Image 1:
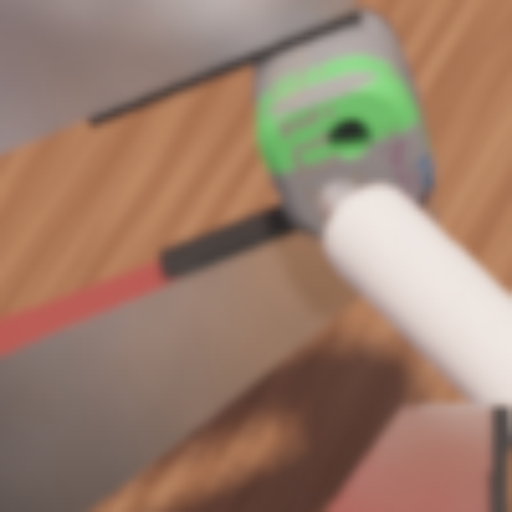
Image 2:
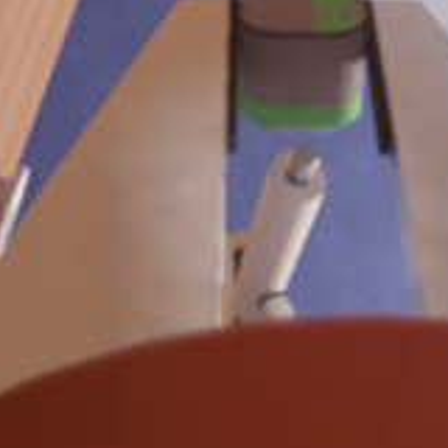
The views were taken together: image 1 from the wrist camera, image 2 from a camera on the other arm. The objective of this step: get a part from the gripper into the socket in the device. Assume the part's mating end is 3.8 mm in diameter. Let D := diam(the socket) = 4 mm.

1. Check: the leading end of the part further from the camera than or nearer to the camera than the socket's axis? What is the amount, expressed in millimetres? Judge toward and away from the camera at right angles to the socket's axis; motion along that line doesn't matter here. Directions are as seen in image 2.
2.4 mm nearer

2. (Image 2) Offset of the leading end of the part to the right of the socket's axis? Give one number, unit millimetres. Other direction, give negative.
-1.2

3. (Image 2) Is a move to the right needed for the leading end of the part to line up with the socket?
Yes

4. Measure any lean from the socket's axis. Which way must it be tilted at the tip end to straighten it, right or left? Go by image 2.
left

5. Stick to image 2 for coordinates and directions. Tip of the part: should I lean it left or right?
Left.

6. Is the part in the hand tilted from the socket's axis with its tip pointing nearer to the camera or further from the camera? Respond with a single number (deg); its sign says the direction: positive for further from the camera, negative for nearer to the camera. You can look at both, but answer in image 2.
-21
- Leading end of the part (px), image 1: (336,199)
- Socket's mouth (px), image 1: (350,138)
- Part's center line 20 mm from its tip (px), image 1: (446,306)
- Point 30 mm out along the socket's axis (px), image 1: (375,312)
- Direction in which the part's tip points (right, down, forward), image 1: [-0.50, -0.48, 0.72]
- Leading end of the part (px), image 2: (305,154)
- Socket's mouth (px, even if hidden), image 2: (316,100)
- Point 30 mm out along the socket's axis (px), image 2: (309,266)
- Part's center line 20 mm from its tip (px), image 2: (281,222)
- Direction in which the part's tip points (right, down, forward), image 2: [0.15, -0.67, -0.73]
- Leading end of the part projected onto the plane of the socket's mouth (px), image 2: (307,109)
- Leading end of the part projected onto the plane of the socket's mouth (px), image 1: (331,159)

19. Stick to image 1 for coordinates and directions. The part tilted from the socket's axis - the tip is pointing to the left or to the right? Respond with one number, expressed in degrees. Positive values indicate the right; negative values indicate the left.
-23
